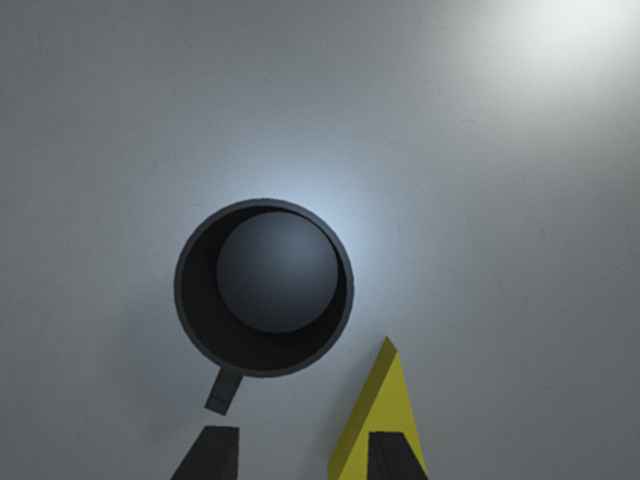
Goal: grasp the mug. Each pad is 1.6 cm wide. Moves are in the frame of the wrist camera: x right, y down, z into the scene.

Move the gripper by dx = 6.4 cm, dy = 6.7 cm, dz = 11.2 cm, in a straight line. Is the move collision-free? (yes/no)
yes
